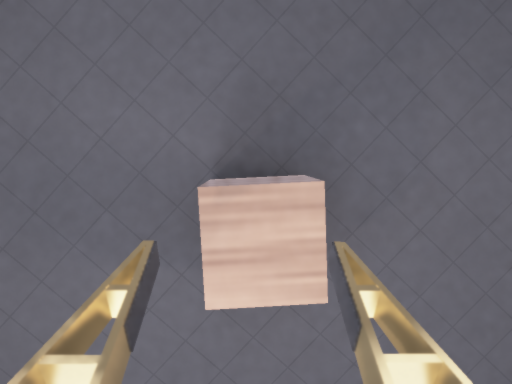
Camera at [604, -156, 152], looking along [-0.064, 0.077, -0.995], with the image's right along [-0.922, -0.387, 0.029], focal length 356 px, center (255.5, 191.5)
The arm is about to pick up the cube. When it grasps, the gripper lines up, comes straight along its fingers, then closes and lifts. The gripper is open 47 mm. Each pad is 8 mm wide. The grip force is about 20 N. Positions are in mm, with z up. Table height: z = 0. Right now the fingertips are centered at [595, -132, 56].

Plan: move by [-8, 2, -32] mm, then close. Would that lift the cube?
Yes.
